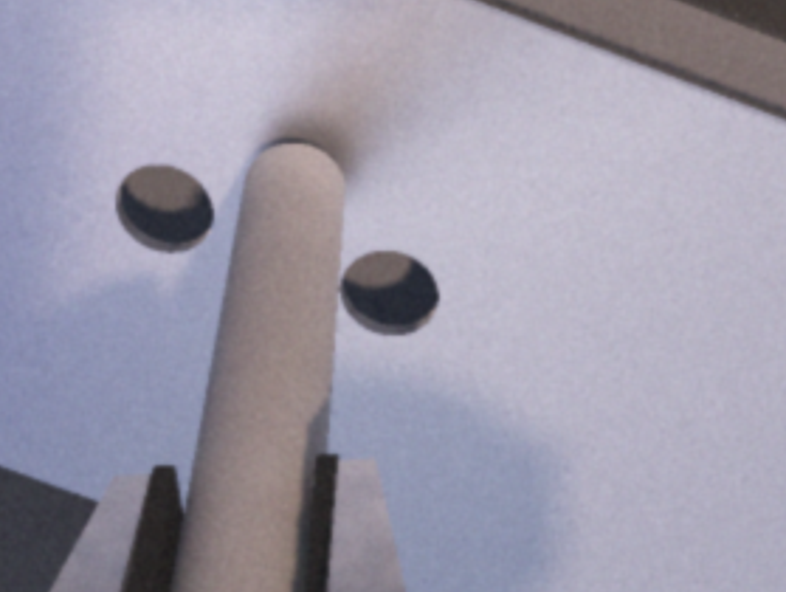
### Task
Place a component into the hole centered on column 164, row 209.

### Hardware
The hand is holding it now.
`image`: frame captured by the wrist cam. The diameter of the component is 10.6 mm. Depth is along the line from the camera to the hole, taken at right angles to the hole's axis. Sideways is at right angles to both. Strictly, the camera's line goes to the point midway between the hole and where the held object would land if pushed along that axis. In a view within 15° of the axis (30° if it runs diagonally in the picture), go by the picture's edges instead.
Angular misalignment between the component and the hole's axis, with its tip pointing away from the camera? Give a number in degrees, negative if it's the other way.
5.8

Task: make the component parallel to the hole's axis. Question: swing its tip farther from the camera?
no

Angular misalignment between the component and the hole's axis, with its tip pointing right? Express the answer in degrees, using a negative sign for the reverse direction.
-6.0

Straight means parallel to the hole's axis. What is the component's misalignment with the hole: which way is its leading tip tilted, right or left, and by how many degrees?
Left, 6.0 degrees

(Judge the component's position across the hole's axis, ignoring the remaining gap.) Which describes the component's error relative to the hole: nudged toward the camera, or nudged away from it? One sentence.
It's nudged toward the camera.

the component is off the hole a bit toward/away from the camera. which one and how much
toward, 11.0 mm
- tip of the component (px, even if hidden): (295, 186)
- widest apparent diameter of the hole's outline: 102 px
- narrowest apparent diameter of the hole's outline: 85 px
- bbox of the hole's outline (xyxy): [115, 164, 213, 253]
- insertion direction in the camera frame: [0.14, -0.51, 0.85]
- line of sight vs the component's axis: 25.6 degrees
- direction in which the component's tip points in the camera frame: [0.00, -0.48, 0.88]
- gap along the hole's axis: 2.6 mm
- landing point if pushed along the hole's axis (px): (299, 174)
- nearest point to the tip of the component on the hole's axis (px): (158, 220)
